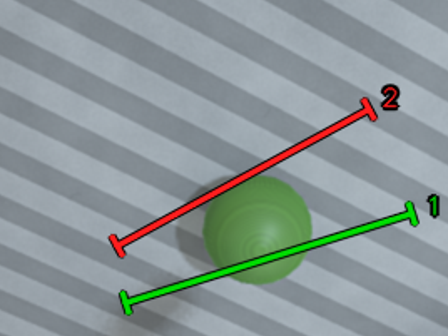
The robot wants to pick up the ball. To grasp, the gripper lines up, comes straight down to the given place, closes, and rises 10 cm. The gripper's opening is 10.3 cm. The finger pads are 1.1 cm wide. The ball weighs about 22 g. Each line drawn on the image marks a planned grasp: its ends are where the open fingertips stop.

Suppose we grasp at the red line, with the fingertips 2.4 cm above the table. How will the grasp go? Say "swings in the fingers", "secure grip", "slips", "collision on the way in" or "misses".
slips
